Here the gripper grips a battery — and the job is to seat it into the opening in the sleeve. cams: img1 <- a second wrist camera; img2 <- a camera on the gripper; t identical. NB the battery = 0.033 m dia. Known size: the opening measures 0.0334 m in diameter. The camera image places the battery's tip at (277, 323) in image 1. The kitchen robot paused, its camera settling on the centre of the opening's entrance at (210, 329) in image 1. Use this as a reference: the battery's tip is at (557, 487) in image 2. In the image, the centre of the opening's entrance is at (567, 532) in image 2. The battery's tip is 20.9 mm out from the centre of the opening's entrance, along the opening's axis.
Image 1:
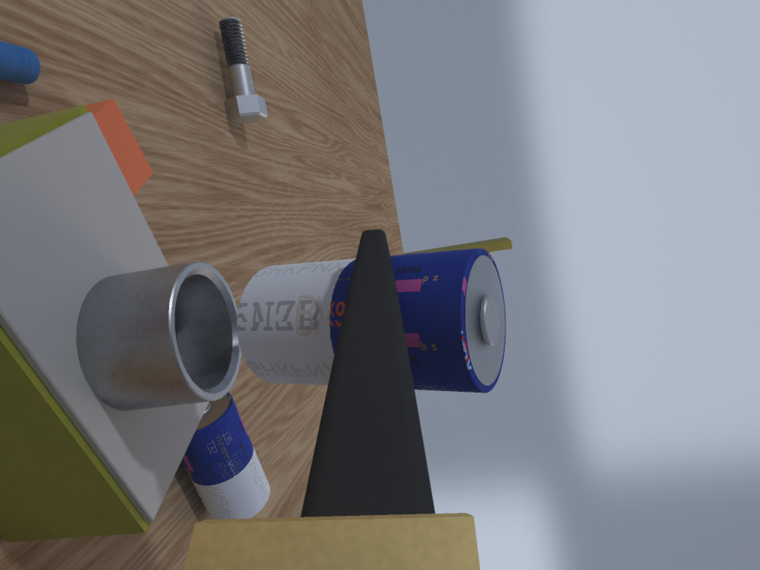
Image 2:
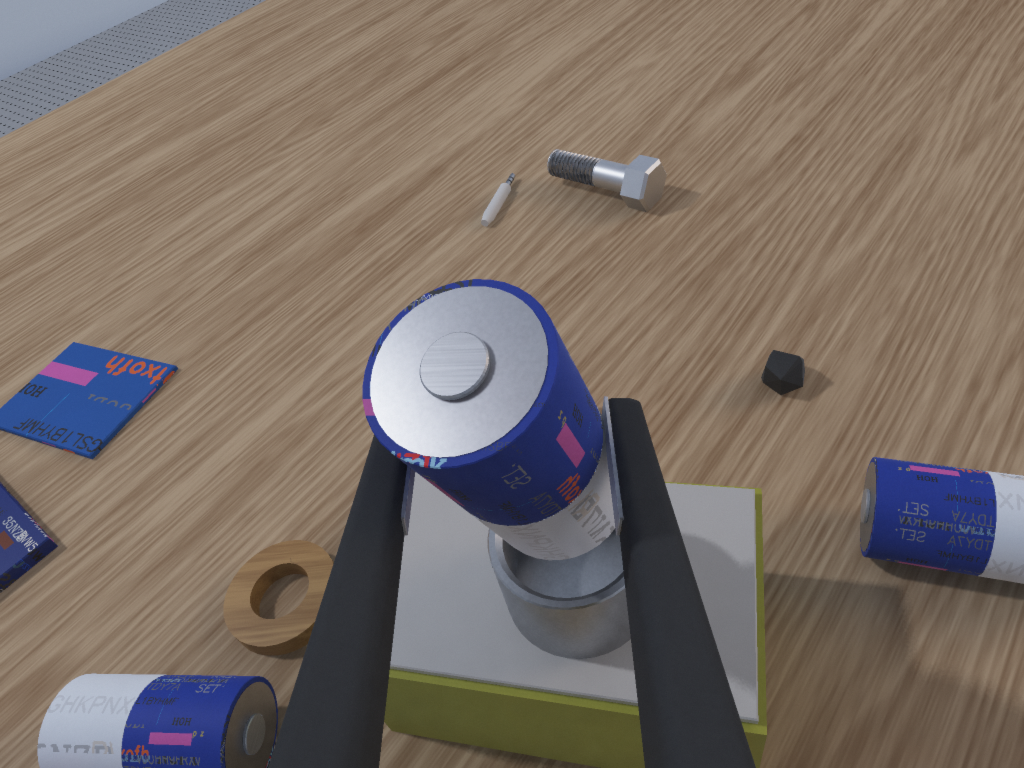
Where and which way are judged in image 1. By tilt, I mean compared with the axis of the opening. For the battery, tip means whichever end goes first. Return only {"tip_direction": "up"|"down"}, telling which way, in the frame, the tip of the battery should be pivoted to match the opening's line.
{"tip_direction": "down"}

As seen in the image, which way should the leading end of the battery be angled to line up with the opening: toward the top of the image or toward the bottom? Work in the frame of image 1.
bottom

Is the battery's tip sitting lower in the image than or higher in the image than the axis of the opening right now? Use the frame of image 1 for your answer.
Lower

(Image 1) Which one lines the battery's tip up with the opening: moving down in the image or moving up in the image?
Up

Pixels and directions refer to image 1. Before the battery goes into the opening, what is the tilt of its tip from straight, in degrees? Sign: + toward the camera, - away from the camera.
-18°

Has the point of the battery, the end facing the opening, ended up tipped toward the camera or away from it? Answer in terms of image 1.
Away from it
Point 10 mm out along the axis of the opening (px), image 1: (242, 325)
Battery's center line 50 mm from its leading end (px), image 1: (442, 320)
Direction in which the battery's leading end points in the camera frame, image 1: [-0.88, 0.05, 0.47]
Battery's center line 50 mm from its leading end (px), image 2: (480, 396)
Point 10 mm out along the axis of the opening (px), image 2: (562, 509)
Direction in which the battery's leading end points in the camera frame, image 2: [0.31, 0.43, 0.85]
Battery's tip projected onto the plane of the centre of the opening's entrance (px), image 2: (568, 536)
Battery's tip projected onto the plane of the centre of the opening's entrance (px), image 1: (209, 333)

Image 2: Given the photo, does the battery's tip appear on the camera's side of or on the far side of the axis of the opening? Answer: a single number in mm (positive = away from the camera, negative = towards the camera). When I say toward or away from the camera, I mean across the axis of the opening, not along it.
-1.2
